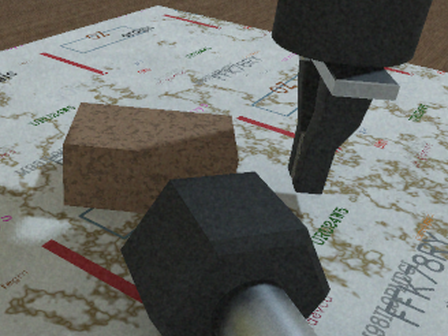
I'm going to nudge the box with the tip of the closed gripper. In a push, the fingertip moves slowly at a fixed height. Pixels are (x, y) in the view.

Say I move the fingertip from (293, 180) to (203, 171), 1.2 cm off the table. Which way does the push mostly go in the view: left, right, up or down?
left

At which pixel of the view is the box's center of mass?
(150, 158)

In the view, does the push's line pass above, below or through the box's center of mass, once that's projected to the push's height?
Through it

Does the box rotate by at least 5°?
No.
